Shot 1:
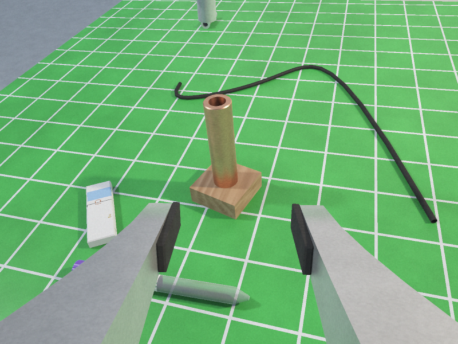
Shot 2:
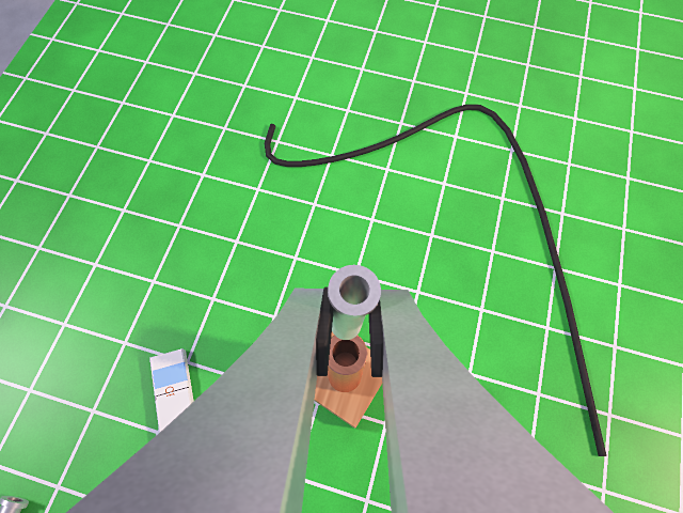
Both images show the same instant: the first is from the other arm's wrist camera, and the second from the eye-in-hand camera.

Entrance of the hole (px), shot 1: (217, 101)
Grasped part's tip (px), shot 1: (207, 19)
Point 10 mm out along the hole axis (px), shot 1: (215, 85)
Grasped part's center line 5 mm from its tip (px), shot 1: (206, 8)
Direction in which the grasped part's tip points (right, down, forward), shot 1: [0.03, 0.74, 0.67]
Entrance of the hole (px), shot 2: (345, 352)
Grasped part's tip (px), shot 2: (345, 324)
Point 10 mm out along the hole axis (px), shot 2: (346, 347)
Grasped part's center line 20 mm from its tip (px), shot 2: (350, 305)
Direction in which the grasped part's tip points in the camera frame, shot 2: [-0.05, 0.38, 0.93]
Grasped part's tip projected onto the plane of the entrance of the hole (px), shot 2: (344, 353)
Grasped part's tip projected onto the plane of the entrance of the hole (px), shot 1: (216, 101)

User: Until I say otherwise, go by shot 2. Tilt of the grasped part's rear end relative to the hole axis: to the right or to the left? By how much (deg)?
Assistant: 3° right

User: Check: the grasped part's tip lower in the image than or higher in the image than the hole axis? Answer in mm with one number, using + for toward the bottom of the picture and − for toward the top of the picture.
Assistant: 0

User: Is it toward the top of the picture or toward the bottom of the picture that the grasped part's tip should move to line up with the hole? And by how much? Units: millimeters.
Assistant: 0 mm
